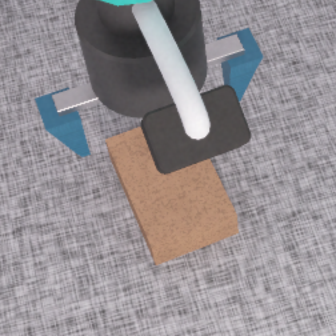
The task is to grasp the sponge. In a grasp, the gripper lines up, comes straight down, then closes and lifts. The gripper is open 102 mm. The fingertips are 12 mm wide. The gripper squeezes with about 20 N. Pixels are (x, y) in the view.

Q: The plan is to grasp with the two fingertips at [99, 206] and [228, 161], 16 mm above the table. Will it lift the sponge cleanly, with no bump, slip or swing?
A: Yes
